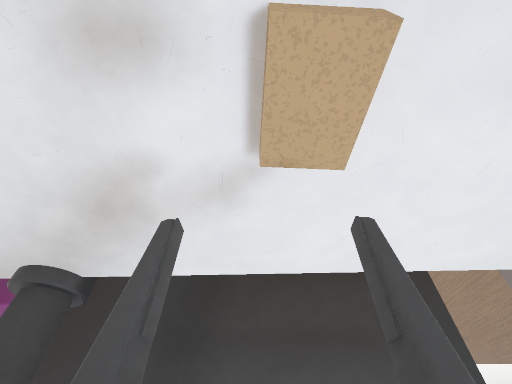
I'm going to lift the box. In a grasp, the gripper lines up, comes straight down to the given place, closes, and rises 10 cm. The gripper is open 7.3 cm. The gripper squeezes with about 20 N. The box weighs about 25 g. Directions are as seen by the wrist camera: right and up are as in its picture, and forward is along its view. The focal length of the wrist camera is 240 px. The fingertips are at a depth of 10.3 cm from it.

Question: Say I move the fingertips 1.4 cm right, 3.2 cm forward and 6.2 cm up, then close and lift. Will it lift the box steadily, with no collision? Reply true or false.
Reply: false

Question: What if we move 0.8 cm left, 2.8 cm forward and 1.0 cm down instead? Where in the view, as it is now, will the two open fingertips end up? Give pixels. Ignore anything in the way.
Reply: [183, 235] and [317, 234]

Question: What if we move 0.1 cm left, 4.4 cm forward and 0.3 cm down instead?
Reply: [201, 220] and [321, 218]

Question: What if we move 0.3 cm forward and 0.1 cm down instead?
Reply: [184, 226] and [349, 224]

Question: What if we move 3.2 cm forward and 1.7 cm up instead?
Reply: [199, 186] and [329, 184]

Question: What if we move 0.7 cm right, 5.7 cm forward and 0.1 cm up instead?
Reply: [218, 211] and [328, 209]

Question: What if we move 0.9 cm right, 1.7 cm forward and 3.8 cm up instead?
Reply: [210, 144] and [357, 140]

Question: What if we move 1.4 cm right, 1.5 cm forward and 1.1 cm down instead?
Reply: [218, 241] and [368, 240]
